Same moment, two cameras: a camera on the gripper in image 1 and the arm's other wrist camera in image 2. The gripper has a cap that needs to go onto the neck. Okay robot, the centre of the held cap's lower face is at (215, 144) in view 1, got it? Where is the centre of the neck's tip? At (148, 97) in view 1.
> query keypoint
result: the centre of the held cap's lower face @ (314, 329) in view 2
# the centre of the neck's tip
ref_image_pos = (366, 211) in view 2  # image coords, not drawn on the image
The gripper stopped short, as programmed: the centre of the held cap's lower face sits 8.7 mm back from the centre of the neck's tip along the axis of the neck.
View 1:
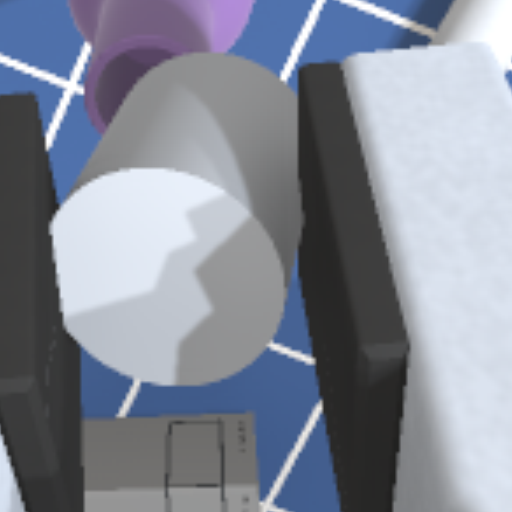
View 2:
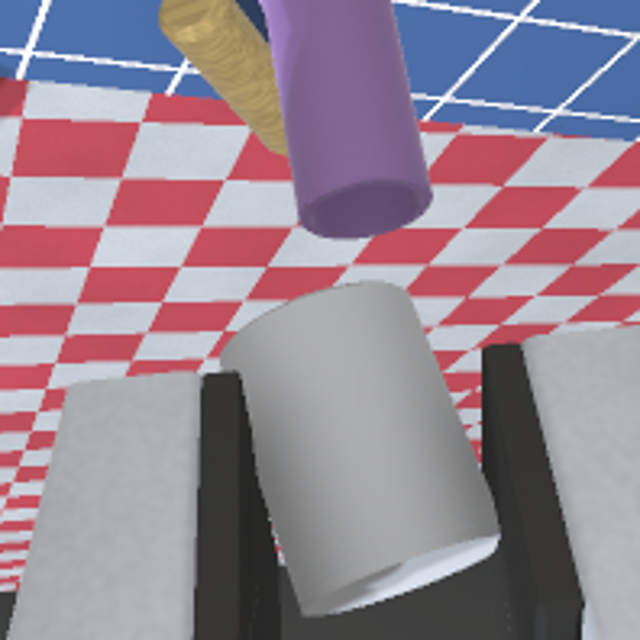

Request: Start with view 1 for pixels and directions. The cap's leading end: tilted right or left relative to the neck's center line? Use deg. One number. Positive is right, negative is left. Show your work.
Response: Leading end at (215, 144)
10 mm back along its center line: (189, 211)
If it were straight, that would be at (217, 210)
The difference has a component of 28.2 px left
At about 15.74 px/mm, that's 28.2 / 15.74 = 1.8 mm
Its rear end leans asin(1.8 / 10) = 10° that way, so its leading end points right
Answer: 10
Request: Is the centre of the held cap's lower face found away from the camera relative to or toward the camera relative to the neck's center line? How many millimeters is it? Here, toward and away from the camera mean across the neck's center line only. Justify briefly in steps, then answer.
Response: View 1: leading end at (215, 144), neck at (148, 97)
View 2: leading end at (314, 329), neck at (366, 211)
Let g be the gap along the axis, d the offset away from view 1's camera, and s the offset to the right in view 1
s ≈ 5.2 mm
In view 1 it looks 2.8 mm out along the axis: 0.38 g + 0.92 d - 0.06 s = 2.8
In view 2 it looks 7.6 mm out along the axis: 0.91 g - 0.42 d - 0.08 s = 7.6
Solving: g = 8.7 mm, d = -0.2 mm
Answer: 0.2 mm toward
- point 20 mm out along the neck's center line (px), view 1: (135, 217)
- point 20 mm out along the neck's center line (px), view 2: (414, 472)
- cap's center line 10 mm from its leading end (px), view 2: (362, 458)
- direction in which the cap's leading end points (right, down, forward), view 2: [-0.32, -0.87, 0.38]
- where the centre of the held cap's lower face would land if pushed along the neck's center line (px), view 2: (297, 219)
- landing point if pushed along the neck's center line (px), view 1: (214, 98)
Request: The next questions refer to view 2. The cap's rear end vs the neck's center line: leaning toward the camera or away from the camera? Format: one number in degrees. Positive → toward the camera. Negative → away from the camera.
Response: 0
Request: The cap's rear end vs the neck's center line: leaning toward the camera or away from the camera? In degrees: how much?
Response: 0 degrees
